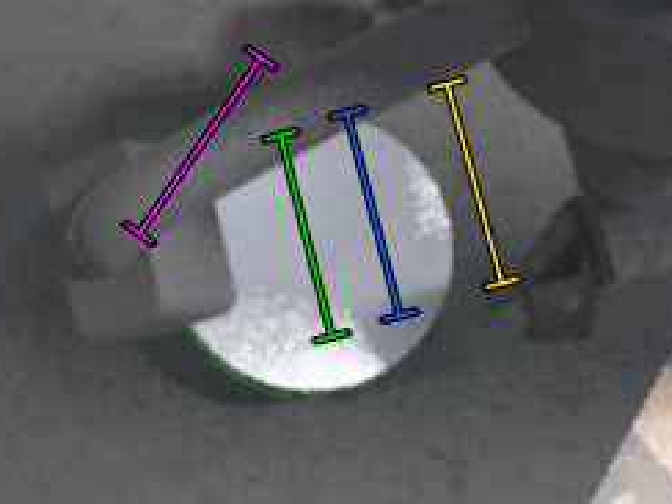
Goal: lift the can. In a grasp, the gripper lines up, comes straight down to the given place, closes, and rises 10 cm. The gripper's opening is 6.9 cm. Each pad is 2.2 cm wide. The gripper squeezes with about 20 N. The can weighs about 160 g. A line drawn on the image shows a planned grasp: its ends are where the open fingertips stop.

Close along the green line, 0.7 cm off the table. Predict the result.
A finger hits the can on the way in.
